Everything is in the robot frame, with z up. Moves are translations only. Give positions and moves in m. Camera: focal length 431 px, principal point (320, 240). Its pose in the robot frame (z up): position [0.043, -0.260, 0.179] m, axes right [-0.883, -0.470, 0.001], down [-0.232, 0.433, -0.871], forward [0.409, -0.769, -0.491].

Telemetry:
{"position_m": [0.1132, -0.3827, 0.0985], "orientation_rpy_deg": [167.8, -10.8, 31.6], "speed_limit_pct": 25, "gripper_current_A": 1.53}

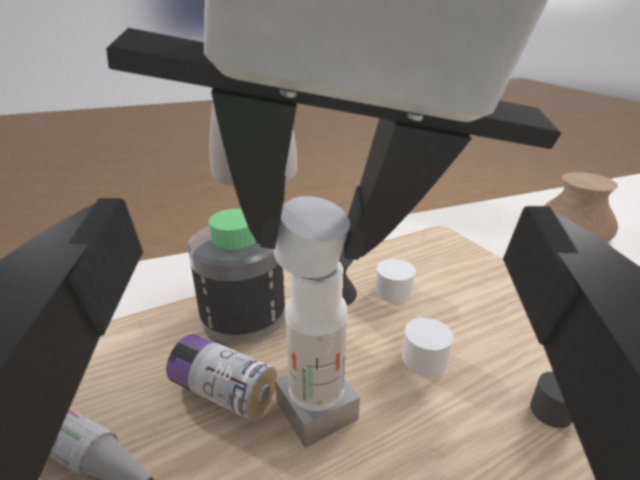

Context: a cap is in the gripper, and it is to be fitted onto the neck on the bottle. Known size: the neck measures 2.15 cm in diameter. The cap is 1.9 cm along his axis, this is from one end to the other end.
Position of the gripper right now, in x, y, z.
[0.1132, -0.3827, 0.0985]
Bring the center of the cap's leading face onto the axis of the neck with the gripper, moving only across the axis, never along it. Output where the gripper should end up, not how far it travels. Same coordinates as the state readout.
[0.1100, -0.3847, 0.0985]
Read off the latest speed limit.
25%
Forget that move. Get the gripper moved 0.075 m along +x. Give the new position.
[0.1882, -0.3827, 0.0985]
